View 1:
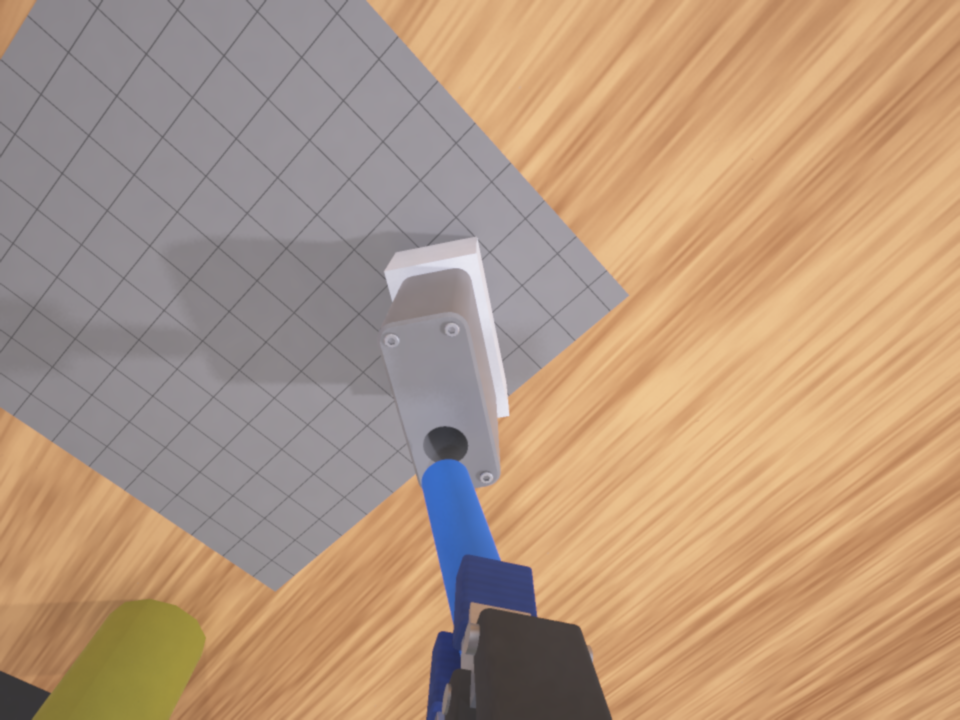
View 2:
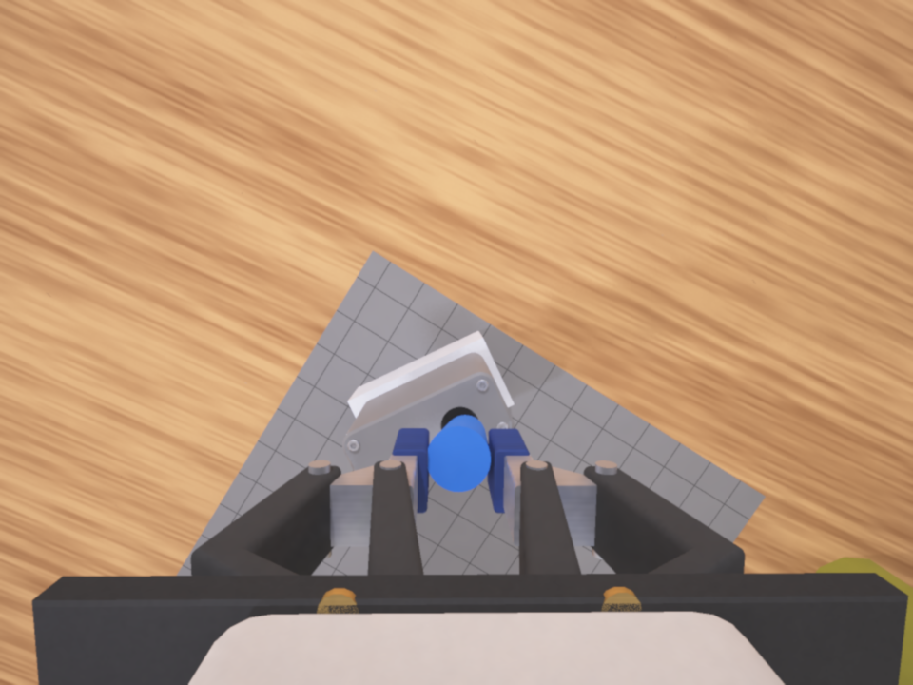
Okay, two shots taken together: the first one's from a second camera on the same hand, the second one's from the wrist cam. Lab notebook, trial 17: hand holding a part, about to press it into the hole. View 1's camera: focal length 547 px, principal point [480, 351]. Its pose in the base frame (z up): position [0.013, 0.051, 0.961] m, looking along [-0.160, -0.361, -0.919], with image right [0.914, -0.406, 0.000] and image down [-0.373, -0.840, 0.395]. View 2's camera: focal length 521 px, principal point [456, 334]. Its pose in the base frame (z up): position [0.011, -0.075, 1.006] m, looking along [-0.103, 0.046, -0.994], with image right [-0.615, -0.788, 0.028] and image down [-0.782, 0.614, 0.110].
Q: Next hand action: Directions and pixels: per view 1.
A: Swing the part's back end 13° to the left and 2° away from the viewer, pivoting on its tip. Shift the part 1.1 mm to the left and 1.5 mm toward the viewer. Then push it straight in.
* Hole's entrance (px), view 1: [445, 445]
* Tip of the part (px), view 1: [445, 480]
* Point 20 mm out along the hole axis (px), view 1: [442, 479]
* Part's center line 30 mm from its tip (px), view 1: [464, 543]
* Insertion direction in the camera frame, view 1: [0.00, -0.39, 0.92]
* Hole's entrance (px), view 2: [460, 425]
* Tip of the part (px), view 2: [465, 435]
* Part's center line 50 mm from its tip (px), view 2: [461, 449]
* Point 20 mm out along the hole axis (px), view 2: [461, 440]
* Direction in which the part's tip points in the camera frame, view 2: [0.04, 0.11, 0.99]
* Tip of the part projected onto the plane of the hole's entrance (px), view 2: [463, 422]
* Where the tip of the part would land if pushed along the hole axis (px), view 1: [448, 449]
